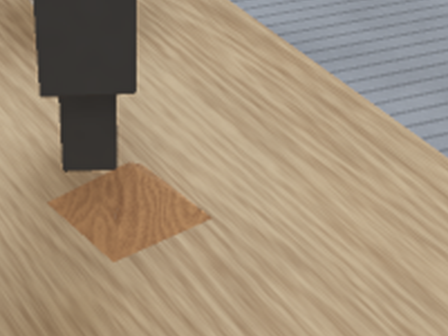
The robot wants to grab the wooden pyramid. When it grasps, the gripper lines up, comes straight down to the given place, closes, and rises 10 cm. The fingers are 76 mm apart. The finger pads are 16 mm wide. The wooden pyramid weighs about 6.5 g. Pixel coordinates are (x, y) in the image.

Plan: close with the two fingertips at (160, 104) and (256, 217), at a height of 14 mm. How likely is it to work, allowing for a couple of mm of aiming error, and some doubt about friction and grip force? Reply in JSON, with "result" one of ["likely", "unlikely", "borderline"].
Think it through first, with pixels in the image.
Way in: clear.
Between the pads: nothing. They close 11 mm short of it.
Answer: {"result": "unlikely"}
